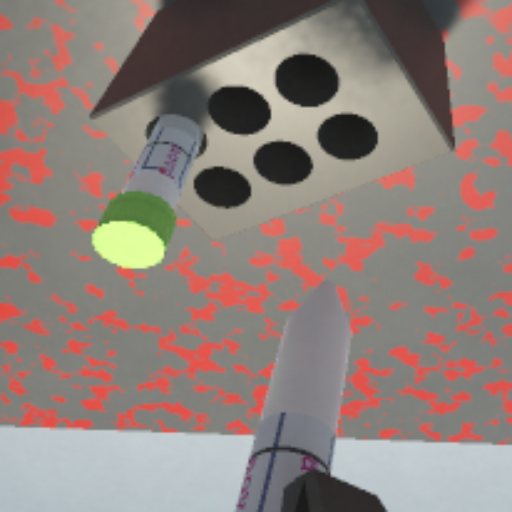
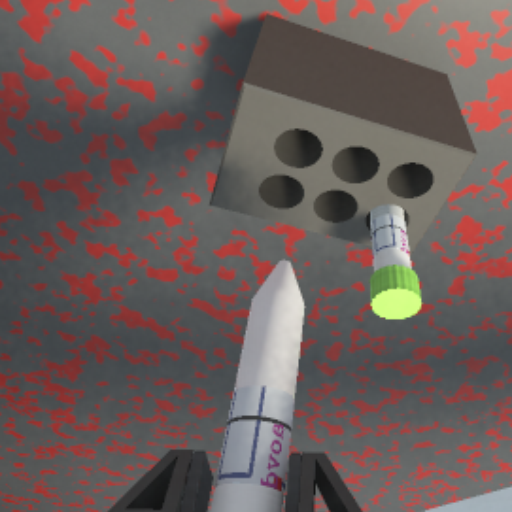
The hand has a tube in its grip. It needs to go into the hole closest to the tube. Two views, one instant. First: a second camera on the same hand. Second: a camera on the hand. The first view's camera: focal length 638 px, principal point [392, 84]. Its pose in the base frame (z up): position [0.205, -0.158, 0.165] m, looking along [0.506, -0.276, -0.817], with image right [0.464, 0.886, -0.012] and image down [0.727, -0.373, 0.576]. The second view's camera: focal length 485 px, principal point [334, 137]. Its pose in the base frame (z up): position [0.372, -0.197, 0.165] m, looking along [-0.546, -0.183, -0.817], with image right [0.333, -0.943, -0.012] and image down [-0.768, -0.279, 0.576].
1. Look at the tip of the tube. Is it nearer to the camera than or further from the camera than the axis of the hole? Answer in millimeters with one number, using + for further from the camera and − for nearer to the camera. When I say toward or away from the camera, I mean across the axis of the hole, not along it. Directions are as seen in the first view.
-0.6
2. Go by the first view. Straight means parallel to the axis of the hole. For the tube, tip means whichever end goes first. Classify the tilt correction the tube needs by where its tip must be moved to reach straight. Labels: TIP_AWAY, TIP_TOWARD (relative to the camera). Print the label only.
TIP_TOWARD
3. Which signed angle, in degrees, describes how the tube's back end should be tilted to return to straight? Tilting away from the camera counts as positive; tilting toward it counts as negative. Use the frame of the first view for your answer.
+6°
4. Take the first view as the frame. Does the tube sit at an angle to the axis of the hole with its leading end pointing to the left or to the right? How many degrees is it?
4° right
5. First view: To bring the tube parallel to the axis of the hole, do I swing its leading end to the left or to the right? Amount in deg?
4° left
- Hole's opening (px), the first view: [347, 137]
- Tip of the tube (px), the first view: [327, 285]
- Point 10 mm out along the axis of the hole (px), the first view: [344, 165]
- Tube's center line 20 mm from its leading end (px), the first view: [307, 382]
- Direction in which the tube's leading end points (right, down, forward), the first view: [0.07, -0.48, 0.88]
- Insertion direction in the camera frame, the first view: [0.01, -0.58, 0.82]
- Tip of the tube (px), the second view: [284, 263]
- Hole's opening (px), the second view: [298, 148]
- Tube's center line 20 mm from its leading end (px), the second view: [271, 350]
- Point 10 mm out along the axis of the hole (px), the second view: [295, 169]
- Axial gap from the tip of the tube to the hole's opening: 42.9 mm
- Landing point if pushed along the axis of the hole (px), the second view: [298, 151]
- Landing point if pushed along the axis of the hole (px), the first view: [345, 135]
